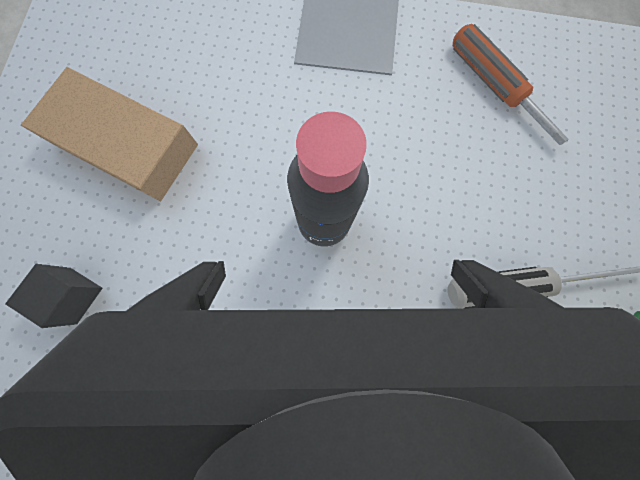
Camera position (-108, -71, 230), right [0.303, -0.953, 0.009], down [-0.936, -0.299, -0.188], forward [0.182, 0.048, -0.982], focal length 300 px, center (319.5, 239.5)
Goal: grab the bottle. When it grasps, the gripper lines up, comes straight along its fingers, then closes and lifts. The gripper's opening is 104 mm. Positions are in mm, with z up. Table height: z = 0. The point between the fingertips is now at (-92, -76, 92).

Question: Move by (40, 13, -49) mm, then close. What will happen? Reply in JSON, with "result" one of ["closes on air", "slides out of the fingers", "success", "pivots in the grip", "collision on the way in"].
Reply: {"result": "success"}
